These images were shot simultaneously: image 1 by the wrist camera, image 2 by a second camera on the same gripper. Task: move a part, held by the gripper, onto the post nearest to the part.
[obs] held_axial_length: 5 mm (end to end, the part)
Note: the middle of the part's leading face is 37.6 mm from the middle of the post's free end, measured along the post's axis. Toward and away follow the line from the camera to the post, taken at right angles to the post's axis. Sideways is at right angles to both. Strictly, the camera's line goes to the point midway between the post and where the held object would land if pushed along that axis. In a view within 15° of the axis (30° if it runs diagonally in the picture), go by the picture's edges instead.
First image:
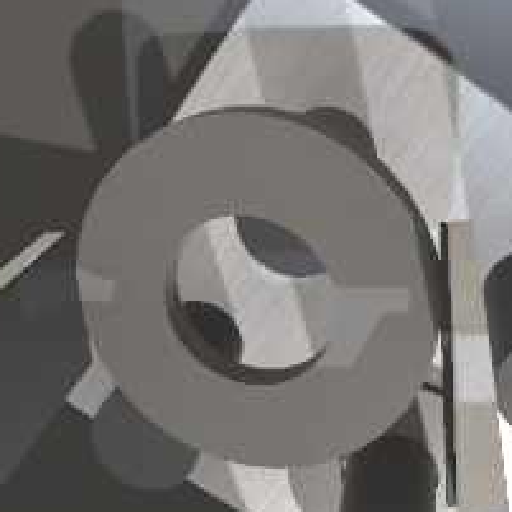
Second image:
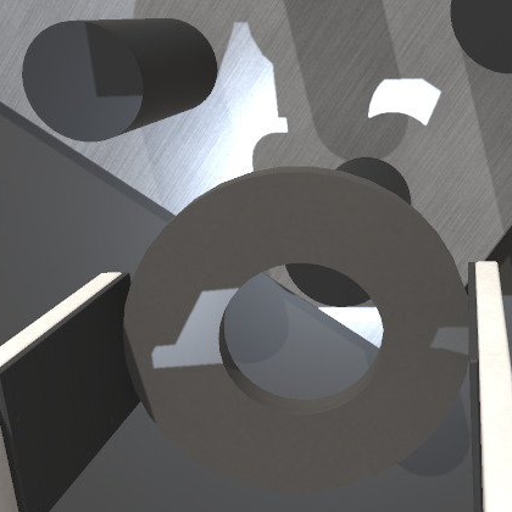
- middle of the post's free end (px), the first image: [296, 217]
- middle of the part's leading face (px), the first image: [259, 289]
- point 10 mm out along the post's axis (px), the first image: [288, 235]
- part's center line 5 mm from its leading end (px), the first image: [248, 302]
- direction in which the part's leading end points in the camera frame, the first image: [0.11, -0.29, 0.95]
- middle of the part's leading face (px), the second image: [304, 328]
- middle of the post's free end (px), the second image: [339, 254]
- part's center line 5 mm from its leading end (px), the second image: [302, 340]
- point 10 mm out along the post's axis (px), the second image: [331, 269]
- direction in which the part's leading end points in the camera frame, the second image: [-0.13, -0.28, 0.95]
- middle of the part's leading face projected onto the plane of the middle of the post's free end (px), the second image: [339, 259]
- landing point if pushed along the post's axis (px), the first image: [296, 212]

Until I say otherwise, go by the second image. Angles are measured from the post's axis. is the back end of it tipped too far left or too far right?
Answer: right

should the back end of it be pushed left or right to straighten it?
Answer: left

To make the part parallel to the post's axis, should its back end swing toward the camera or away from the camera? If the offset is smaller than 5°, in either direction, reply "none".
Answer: none

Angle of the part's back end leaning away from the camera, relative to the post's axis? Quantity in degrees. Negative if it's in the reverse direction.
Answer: -4

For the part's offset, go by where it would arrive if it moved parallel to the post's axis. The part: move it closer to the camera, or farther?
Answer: Closer

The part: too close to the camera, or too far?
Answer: Too far
